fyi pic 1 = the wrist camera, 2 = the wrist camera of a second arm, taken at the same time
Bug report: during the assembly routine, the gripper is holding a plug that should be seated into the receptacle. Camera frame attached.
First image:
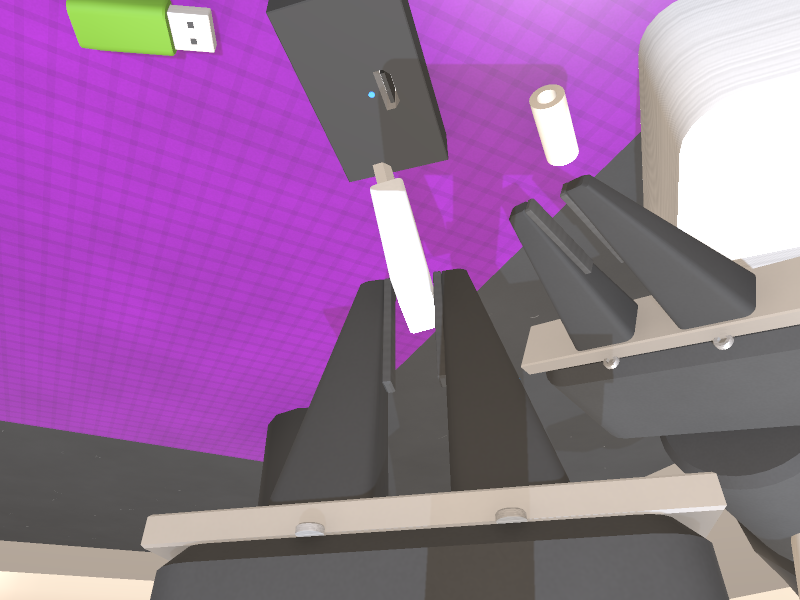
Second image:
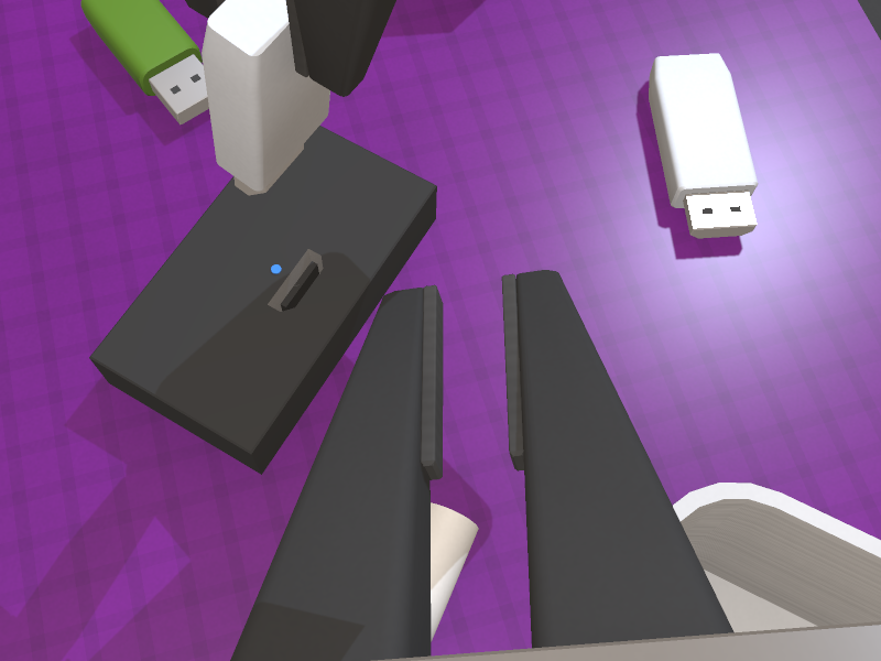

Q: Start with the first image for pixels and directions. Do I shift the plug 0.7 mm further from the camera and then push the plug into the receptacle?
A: Not yet. Swing the plug's back end 10.1° to the left, pivoting on its tip. Twist it 3.9° anticlockwise, as seen from its back end. Then make that move, and push it straight in.

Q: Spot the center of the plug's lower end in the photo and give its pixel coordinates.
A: (386, 180)

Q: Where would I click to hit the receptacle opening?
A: (387, 89)

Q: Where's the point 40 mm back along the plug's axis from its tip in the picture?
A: (416, 296)

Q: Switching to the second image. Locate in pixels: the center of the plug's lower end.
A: (273, 163)

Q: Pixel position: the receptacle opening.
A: (298, 282)

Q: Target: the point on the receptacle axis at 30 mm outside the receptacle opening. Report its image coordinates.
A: (279, 203)

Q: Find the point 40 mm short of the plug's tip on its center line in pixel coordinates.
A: (271, 20)

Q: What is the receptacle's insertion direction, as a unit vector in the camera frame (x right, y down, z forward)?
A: [-0.03, 0.41, 0.91]

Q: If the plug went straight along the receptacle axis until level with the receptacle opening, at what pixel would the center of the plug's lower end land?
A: (300, 279)

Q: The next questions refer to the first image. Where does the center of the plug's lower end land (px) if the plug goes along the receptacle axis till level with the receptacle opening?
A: (387, 87)
